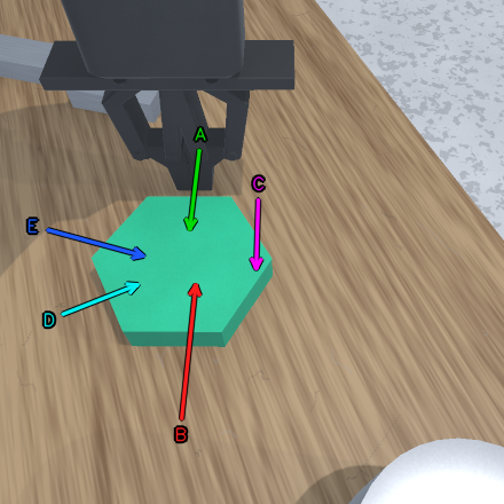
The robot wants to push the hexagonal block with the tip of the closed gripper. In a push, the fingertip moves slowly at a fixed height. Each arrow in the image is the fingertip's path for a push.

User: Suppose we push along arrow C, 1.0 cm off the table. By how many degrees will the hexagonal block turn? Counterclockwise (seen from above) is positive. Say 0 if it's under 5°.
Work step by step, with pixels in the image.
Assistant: The push goes from [258, 199] to [256, 268].
In the image, it goes mostly down.
The center of mass is at [184, 267].
The push's line passes right of the center of mass.
Pushing down, right of the center of mass, turns it clockwise.
Answer: -21
